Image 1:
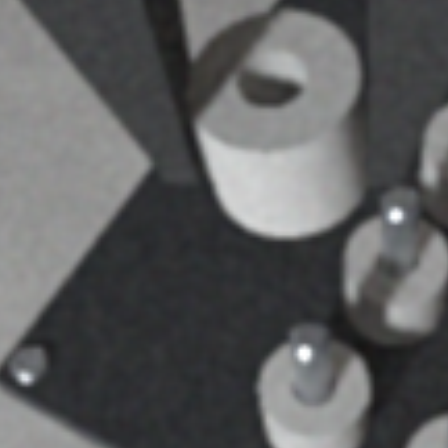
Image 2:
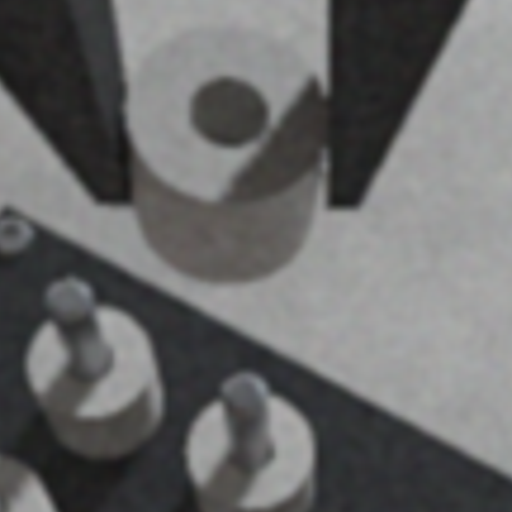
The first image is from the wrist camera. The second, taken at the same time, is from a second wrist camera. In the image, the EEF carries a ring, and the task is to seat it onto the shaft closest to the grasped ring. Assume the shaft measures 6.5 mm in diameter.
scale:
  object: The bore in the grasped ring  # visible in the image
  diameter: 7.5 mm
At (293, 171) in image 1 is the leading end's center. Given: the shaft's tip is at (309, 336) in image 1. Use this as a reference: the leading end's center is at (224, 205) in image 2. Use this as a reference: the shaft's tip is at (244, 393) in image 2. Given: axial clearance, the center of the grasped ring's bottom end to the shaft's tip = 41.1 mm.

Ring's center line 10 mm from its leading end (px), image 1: (279, 111)
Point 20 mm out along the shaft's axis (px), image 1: (303, 267)
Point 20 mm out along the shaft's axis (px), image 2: (235, 314)
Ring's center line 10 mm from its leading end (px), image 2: (227, 144)
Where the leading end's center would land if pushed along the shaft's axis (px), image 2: (245, 393)
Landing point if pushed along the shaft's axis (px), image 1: (308, 336)

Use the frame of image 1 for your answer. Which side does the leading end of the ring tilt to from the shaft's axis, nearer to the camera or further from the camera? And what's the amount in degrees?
Nearer, 3°

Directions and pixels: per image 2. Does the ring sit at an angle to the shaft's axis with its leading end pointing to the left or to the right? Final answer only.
Left
